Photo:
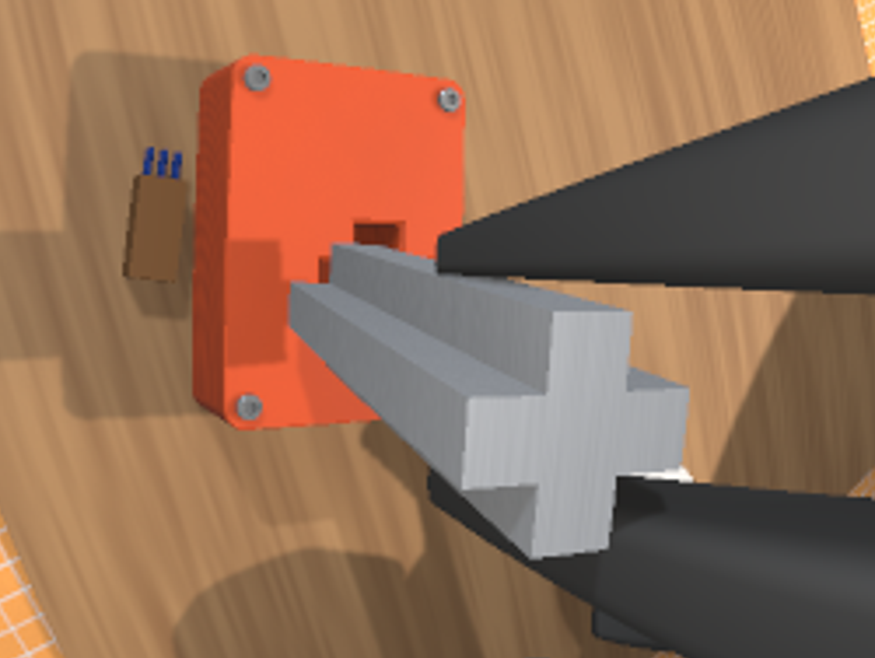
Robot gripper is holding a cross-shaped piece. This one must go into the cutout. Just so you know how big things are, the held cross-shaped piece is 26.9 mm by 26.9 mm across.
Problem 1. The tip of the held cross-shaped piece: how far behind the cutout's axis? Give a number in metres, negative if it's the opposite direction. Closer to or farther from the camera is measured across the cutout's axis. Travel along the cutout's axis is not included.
-0.012
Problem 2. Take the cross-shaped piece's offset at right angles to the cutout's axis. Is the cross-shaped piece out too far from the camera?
No
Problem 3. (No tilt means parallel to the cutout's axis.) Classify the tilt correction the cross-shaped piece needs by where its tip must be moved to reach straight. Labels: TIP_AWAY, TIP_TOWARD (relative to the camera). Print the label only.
TIP_TOWARD
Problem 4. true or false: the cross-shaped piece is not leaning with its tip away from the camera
false
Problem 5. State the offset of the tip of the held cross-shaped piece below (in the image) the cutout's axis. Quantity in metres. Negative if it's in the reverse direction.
0.005
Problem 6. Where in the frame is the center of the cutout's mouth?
(377, 287)
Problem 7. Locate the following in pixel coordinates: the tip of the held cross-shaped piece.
(350, 305)
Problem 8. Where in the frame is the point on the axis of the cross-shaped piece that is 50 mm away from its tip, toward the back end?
(422, 346)
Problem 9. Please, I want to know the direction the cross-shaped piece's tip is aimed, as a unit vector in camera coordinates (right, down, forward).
[-0.26, -0.07, 0.96]
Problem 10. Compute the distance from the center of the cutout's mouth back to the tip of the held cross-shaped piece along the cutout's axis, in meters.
0.011 m
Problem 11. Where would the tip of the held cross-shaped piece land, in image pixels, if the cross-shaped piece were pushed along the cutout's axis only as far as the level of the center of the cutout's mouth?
(327, 301)
